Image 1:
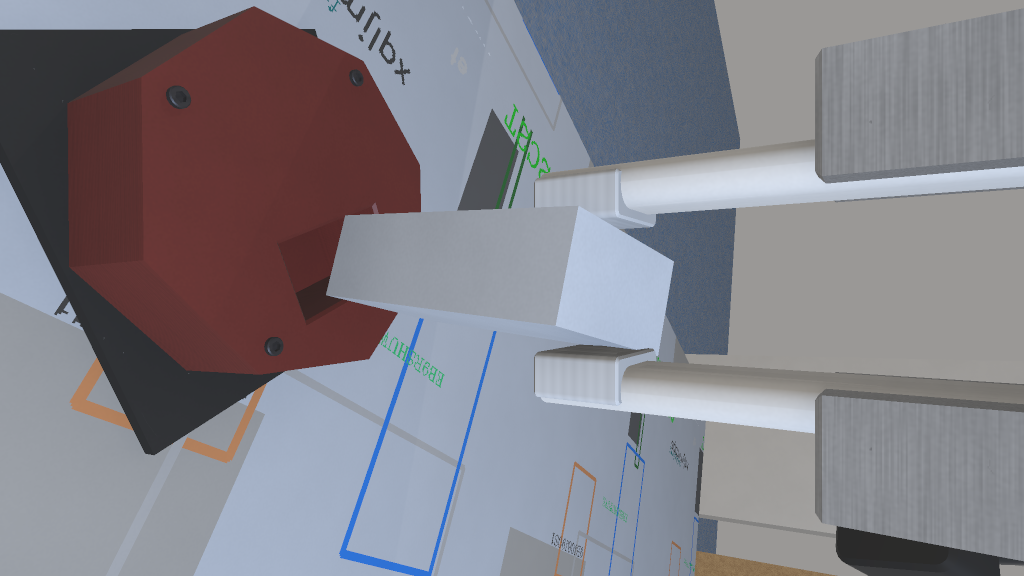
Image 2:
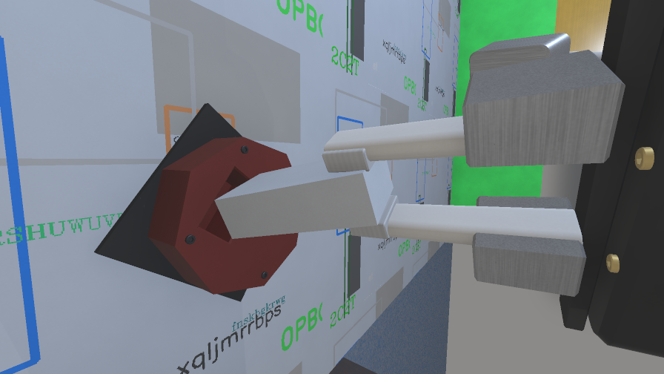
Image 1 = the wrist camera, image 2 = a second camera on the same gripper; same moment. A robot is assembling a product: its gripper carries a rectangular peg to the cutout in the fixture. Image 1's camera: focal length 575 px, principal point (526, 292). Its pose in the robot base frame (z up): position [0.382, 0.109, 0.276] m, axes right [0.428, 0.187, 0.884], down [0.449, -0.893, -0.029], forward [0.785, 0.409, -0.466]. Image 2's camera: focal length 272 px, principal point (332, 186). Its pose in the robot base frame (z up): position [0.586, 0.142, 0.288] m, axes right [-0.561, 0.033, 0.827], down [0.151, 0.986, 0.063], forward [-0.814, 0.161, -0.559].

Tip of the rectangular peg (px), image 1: (393, 272)
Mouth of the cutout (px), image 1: (343, 259)
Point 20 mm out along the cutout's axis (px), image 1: (395, 255)
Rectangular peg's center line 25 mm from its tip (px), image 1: (452, 276)
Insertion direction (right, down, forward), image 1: [-0.88, 0.03, 0.47]
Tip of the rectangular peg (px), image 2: (247, 203)
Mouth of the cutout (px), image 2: (232, 205)
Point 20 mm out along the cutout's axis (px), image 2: (254, 209)
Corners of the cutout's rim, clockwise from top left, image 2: (234, 168), (258, 188), (229, 242), (199, 226)
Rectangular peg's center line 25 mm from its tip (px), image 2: (284, 197)
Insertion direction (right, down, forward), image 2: [-0.83, -0.06, 0.56]
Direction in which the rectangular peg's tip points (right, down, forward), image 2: [-0.89, 0.15, 0.43]
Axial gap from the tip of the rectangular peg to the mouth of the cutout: 18.3 mm
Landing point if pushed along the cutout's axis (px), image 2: (227, 200)
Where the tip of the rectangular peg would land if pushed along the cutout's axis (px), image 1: (346, 275)
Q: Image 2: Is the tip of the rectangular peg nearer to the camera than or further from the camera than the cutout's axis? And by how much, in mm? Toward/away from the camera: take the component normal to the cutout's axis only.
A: Nearer, 4.2 mm
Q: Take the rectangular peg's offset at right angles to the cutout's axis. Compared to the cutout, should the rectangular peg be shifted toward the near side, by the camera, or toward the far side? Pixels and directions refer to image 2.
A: Toward the far side, 4.2 mm.
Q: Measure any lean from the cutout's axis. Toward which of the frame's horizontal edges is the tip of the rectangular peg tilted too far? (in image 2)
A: Toward the bottom edge
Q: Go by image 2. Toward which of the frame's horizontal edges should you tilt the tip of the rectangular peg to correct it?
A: Toward the top edge
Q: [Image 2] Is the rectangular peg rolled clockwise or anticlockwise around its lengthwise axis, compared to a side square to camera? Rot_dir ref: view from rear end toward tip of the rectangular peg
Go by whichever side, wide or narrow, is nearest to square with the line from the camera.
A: Anticlockwise
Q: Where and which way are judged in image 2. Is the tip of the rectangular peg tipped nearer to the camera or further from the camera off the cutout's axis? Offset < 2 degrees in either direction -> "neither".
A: Nearer
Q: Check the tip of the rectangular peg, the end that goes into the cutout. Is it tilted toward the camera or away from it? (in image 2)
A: Toward the camera
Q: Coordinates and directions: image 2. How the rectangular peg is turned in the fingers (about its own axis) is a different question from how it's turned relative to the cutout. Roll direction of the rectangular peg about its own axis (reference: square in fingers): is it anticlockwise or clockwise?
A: Clockwise
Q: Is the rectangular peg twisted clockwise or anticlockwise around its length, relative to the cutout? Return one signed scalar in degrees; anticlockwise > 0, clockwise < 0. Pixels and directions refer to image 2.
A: -34.8
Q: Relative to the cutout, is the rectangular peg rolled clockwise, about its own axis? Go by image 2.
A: Yes
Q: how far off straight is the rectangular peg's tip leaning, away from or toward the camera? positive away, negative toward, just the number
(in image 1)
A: +14.1°
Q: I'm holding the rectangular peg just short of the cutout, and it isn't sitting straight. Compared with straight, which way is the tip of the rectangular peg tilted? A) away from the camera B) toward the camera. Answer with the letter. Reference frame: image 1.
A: A
